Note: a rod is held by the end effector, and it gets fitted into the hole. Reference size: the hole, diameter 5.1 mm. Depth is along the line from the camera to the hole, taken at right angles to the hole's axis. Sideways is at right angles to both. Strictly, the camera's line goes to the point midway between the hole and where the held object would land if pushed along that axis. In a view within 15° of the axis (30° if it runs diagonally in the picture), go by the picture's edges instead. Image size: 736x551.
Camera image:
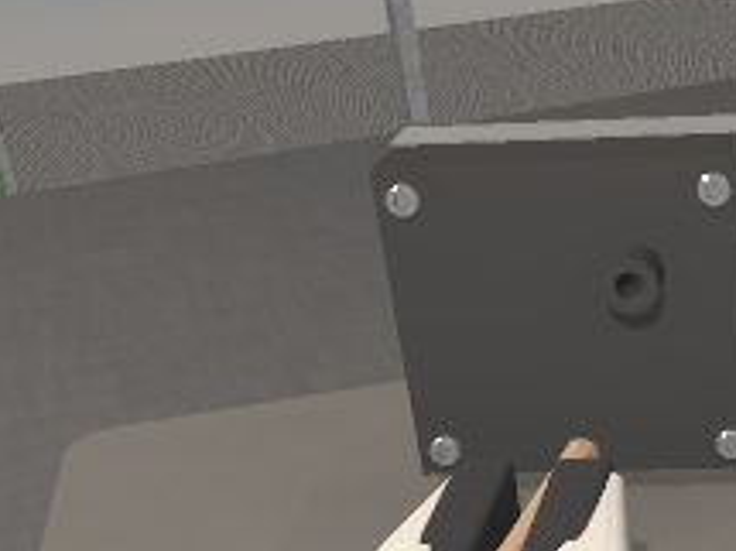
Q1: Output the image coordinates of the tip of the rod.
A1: (582, 455)
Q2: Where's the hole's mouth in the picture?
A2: (629, 287)
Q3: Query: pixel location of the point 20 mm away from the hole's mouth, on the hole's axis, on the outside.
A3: (614, 328)
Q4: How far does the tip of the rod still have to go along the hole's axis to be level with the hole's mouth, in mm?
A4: 66.8 mm
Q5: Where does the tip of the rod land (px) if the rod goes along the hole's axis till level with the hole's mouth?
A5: (642, 290)
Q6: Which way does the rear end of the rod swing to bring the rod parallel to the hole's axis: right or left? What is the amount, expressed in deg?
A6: Hard to tell from this view: probably between 42° left and 39° right. I'd look again from closer, or from another side.
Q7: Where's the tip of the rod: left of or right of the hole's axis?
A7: right
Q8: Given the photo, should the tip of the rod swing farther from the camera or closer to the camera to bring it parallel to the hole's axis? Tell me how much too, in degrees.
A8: Hard to tell from this view: probably between 35° closer and 46° farther. A closer look or another angle would help.
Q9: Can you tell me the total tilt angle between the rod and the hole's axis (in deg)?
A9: 9°
